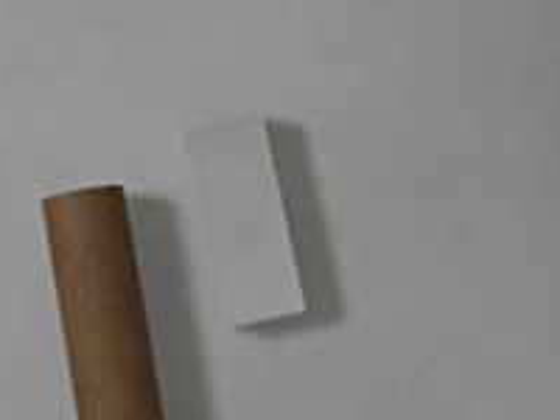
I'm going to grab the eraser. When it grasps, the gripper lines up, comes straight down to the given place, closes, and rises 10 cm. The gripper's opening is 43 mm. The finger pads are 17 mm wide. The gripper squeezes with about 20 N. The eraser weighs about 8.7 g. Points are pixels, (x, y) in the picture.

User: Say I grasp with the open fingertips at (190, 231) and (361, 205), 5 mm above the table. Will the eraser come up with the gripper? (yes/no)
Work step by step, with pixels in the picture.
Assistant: Way in: clear.
The fingers overlap it by 6 mm from their tips.
Width at the pads: 19 mm
Once gripped, the pads press on it head-on.
Weight: about 8.7 g
Center of mass: (245, 220), 0 mm horizontally from the middle of where it's gripped
The pads can hold that.
Answer: yes
